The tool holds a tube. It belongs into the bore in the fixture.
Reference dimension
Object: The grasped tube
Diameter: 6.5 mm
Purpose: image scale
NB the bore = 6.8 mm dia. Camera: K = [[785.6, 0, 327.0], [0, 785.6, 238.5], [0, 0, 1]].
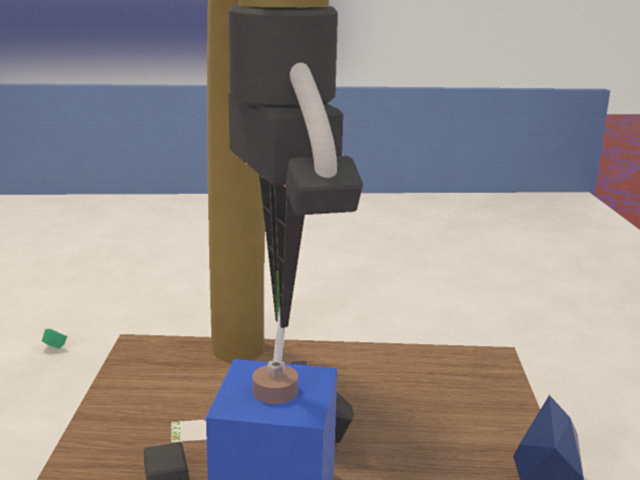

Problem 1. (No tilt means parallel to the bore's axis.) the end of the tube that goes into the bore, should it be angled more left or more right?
right
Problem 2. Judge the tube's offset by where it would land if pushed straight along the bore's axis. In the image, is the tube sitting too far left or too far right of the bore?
Right
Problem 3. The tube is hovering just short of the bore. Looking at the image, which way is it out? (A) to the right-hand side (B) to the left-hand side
A
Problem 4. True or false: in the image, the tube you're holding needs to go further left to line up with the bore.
True
